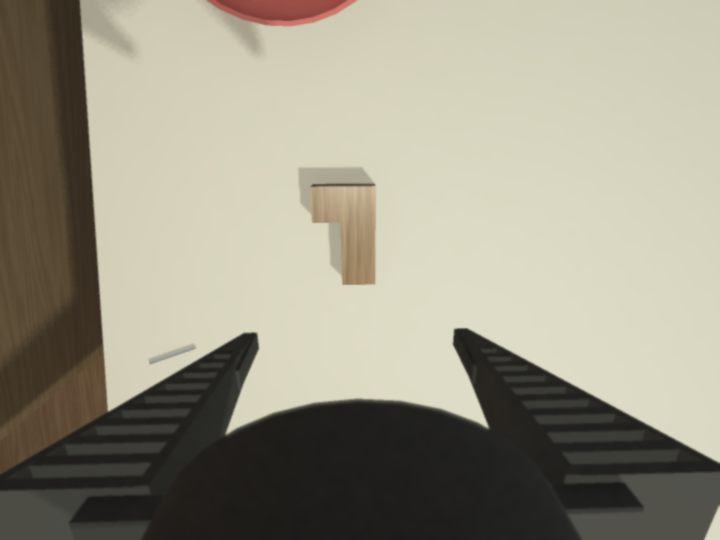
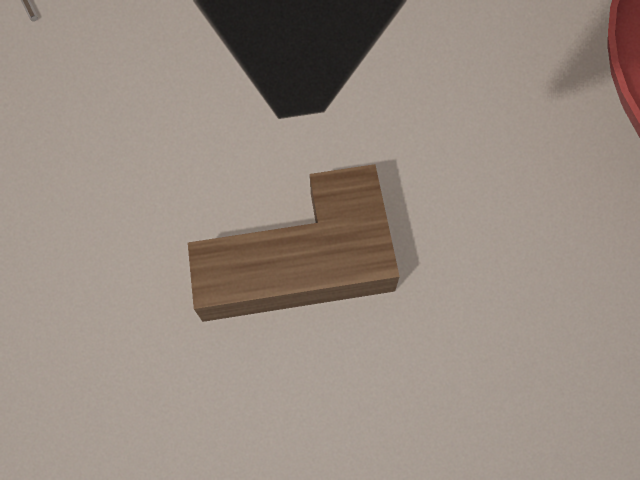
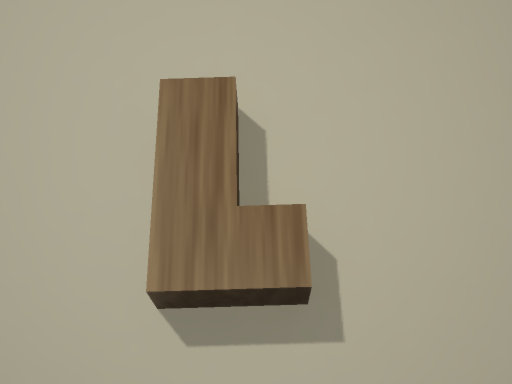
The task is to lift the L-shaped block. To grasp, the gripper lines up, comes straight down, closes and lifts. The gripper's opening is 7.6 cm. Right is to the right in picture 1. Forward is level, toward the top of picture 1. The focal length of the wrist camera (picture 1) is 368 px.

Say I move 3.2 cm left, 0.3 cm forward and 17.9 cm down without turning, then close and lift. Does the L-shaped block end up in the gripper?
No.
